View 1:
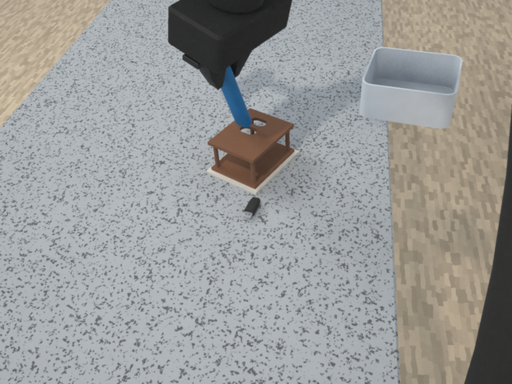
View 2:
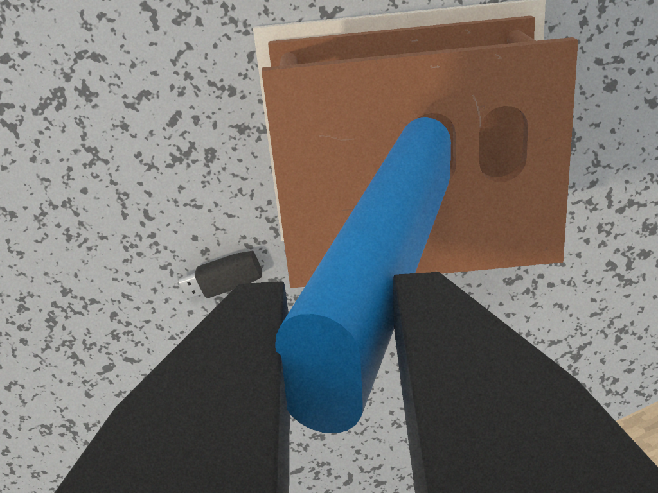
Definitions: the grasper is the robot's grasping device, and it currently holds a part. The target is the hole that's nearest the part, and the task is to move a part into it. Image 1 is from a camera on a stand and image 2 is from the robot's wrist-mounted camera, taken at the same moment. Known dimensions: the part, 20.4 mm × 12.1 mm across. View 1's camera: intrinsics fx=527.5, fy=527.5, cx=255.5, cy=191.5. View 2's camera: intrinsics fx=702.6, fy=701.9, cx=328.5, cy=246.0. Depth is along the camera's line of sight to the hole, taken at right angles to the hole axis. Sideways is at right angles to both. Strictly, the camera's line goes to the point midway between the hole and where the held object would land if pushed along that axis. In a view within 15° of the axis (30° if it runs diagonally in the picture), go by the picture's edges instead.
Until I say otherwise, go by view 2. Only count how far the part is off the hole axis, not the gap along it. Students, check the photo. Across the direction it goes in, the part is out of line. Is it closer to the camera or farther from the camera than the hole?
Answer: Closer
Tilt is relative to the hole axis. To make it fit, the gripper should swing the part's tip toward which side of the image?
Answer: Left
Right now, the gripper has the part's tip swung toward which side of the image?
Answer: Right
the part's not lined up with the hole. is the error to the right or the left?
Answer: to the left
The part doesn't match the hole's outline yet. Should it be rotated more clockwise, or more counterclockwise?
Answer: It should be rotated more counterclockwise.
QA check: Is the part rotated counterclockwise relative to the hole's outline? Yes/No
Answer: No
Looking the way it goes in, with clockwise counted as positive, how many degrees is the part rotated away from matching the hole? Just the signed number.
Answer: +2
